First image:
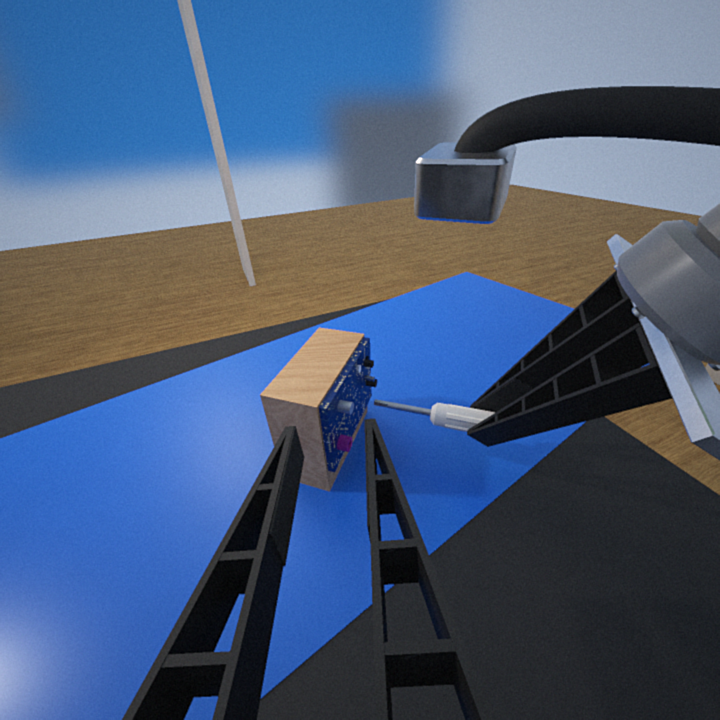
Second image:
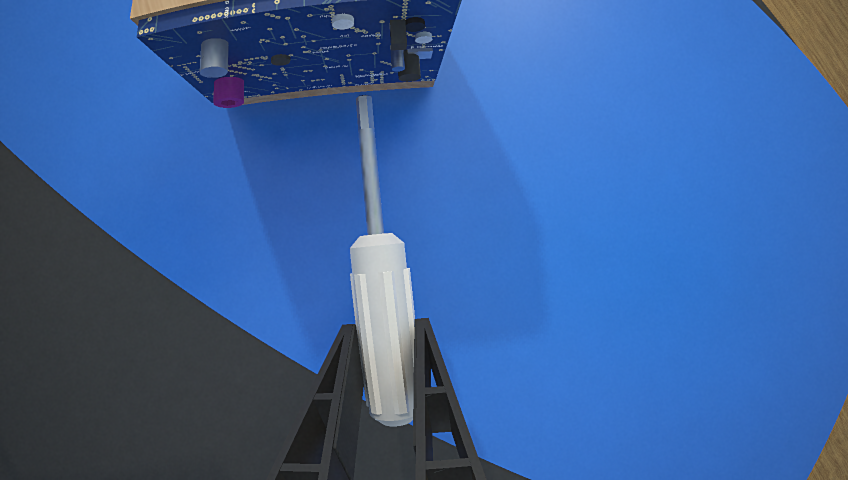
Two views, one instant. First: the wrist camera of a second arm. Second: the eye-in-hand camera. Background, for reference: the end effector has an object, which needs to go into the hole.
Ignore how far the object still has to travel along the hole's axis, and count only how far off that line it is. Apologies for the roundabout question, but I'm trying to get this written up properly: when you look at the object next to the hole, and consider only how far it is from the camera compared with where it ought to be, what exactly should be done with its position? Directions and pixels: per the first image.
Move it closer to the camera
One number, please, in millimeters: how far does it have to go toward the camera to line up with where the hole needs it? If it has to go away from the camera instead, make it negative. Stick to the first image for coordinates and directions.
+27.0 mm
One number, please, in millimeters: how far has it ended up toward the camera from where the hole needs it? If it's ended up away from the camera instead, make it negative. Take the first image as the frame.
-27.0 mm
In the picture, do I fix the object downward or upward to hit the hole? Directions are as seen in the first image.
Fix it downward in the picture.
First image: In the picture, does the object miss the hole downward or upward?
It misses upward in the picture.
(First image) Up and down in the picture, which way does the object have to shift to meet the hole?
Down
